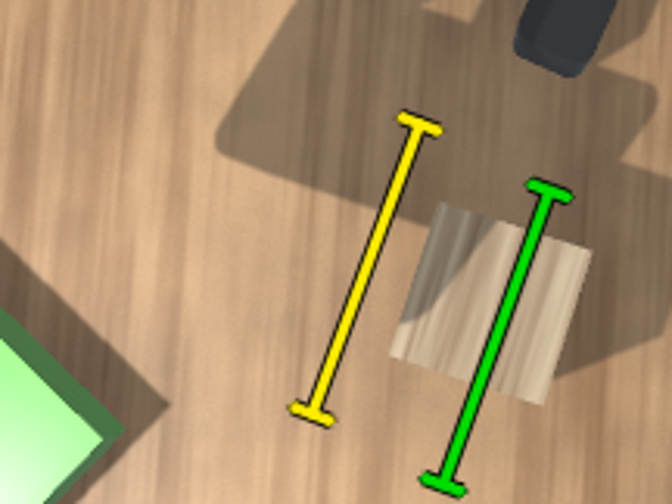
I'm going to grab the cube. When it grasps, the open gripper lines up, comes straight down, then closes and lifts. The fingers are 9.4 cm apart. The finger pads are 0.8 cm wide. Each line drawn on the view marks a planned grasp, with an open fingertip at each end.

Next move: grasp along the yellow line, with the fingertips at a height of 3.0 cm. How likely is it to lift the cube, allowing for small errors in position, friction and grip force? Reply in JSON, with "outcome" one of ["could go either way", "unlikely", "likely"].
{"outcome": "unlikely"}
